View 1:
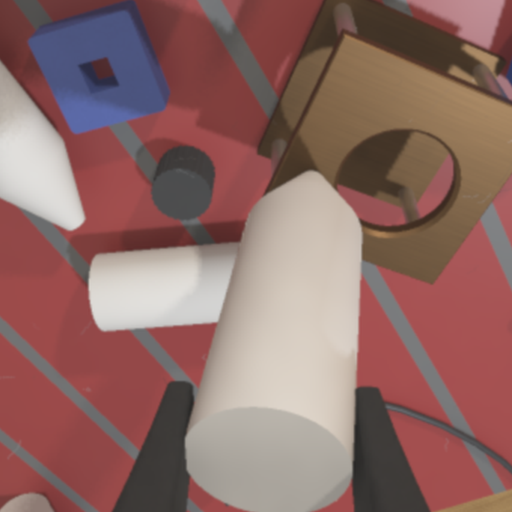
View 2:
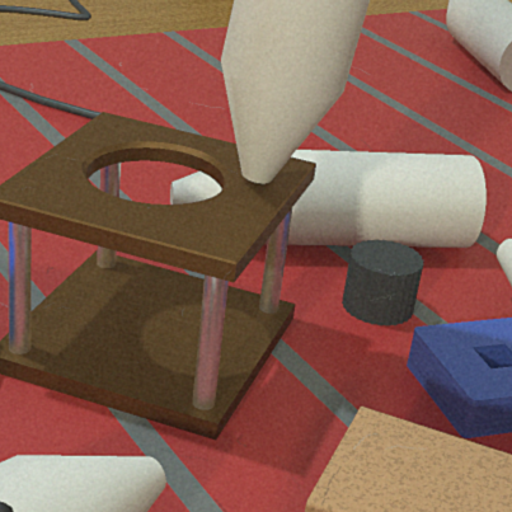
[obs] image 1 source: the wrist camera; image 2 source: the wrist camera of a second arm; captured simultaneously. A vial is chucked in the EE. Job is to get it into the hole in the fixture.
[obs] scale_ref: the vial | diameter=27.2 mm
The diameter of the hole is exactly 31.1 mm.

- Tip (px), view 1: (311, 182)
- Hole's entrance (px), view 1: (397, 186)
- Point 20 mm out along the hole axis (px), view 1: (408, 229)
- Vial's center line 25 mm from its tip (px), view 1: (302, 237)
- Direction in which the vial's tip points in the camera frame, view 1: [0.13, -0.59, 0.80]
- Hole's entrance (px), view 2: (156, 171)
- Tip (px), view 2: (256, 176)
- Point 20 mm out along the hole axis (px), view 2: (162, 86)
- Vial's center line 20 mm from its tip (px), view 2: (277, 93)
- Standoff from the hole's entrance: 1.4 mm
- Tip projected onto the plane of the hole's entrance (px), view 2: (256, 182)
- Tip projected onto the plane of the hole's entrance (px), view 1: (311, 179)

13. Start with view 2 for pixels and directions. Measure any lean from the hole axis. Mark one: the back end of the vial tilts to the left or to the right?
right

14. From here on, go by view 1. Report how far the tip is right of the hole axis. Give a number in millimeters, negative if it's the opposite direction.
-21.6

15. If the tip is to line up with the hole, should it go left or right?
Right
